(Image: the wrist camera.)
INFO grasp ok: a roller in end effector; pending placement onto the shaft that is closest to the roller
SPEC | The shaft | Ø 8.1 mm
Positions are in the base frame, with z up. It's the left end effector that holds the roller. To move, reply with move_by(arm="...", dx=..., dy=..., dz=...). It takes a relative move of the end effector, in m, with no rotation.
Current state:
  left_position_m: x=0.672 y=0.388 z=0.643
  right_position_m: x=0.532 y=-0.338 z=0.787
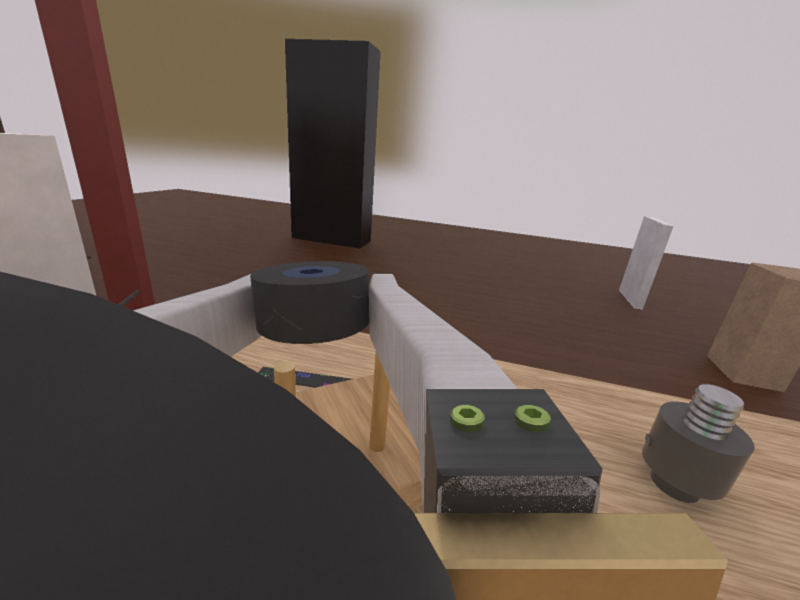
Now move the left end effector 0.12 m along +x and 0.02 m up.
move_by(arm="left", dx=0.120, dy=0.000, dz=0.020)
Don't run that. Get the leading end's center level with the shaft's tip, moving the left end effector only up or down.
move_by(arm="left", dx=0.000, dy=0.000, dz=-0.022)
